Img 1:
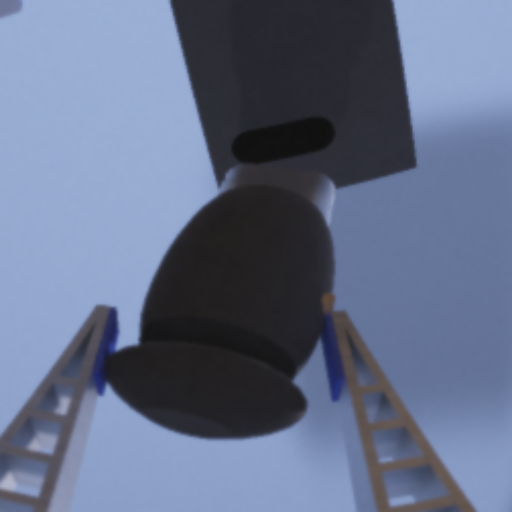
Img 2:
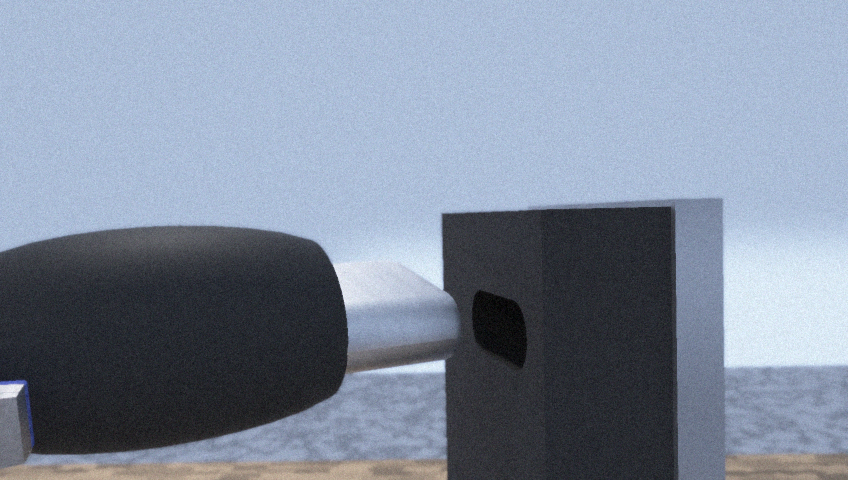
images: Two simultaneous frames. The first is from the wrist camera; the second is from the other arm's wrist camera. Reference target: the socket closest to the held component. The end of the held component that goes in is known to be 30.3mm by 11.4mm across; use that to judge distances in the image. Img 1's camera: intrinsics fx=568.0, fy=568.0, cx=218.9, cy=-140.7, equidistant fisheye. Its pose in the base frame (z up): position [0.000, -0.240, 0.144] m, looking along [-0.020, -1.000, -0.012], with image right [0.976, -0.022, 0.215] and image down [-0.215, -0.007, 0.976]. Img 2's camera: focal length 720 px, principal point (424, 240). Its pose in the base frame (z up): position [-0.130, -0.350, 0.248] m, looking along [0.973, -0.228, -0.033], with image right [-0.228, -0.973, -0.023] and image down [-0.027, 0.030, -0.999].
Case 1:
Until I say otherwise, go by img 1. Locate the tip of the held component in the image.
(280, 183)

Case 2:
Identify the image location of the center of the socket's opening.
(283, 141)

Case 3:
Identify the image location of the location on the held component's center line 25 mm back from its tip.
(261, 237)

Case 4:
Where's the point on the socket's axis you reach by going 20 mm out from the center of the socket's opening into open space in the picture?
(289, 175)

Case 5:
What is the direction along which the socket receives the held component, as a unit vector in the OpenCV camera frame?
[0.02, 0.01, 1.00]

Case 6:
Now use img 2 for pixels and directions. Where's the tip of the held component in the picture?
(420, 306)

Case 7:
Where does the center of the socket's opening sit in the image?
(496, 327)

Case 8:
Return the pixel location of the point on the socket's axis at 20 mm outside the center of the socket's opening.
(390, 333)

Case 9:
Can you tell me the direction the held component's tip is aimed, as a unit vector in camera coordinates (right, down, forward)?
[0.88, -0.05, 0.47]

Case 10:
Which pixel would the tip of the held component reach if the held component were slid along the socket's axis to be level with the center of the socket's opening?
(501, 302)

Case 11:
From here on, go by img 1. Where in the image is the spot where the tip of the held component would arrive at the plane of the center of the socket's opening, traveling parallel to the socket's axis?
(277, 157)

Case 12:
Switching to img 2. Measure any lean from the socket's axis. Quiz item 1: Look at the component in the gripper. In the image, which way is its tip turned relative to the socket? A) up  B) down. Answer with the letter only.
A

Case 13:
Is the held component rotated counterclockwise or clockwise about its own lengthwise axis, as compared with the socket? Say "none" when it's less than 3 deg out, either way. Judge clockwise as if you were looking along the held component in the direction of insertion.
Clockwise

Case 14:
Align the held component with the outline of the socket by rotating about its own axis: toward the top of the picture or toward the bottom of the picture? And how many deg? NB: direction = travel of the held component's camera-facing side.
13 deg up

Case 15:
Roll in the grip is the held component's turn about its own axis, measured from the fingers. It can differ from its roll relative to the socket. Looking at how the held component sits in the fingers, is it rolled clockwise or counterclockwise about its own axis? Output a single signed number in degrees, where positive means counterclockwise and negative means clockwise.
0

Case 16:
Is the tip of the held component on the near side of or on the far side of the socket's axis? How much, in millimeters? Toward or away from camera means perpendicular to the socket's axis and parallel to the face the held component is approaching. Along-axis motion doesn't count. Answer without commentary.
4 mm to the near side

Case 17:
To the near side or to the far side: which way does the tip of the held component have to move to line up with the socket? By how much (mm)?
4 mm to the far side

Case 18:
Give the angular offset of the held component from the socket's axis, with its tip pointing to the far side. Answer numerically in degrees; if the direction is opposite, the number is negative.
+14

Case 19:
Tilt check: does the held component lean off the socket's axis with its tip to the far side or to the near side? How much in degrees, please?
14 deg to the far side

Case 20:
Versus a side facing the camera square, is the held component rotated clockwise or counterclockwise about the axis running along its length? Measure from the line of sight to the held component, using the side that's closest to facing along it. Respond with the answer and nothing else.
Clockwise

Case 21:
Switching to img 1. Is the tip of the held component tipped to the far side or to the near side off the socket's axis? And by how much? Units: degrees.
0 deg
